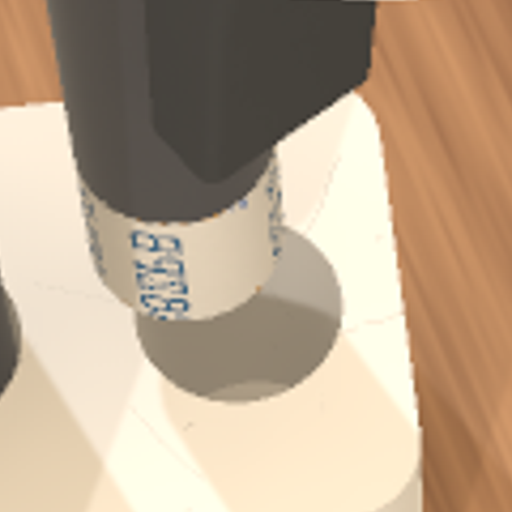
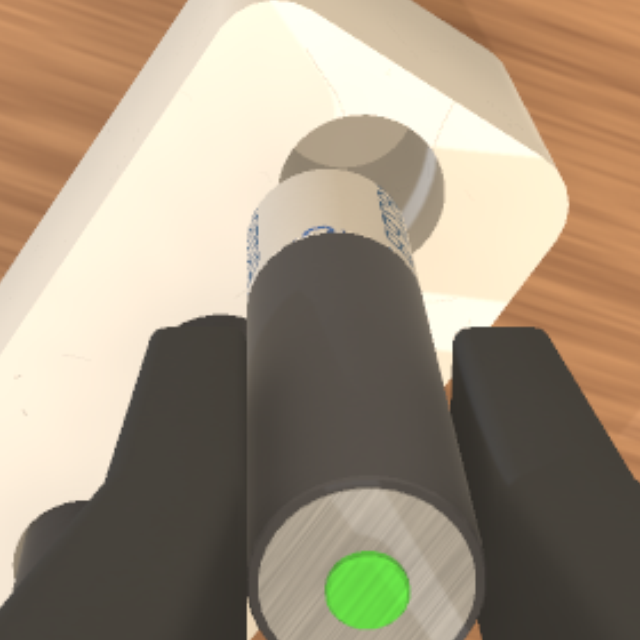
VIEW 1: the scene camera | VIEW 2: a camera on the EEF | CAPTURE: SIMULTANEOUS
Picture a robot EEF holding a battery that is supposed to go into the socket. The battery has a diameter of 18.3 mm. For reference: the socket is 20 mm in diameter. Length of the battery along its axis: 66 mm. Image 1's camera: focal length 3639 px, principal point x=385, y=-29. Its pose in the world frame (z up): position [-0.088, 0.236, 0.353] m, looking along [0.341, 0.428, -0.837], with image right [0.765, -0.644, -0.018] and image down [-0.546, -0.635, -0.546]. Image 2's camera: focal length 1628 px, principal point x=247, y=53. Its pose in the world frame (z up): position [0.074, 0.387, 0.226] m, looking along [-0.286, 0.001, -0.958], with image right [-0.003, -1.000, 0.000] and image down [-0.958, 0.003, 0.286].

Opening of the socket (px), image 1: x=238, y=308
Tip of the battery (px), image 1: x=186, y=236
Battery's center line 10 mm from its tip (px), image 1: x=179, y=182
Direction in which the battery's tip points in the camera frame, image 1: [0.02, 0.55, 0.84]
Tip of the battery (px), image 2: x=326, y=242
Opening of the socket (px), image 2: x=361, y=194
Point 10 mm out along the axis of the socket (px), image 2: x=367, y=226
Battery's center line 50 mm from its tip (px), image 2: x=354, y=478
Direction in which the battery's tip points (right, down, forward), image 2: [0.00, -0.29, 0.96]
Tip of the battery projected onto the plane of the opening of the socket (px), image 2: x=322, y=208
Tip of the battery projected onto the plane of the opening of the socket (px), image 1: x=193, y=287
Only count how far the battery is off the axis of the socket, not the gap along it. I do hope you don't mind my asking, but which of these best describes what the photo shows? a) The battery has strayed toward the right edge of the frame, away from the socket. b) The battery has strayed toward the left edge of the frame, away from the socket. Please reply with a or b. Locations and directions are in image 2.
b
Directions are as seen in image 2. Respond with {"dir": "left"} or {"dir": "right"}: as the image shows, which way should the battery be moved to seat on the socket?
{"dir": "right"}
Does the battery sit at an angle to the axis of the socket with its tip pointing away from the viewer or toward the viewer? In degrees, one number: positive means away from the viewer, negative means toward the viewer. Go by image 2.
0
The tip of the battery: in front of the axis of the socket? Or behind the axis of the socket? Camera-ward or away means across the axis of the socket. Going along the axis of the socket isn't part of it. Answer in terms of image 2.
Behind
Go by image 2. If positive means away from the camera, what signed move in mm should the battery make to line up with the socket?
-1.2 mm
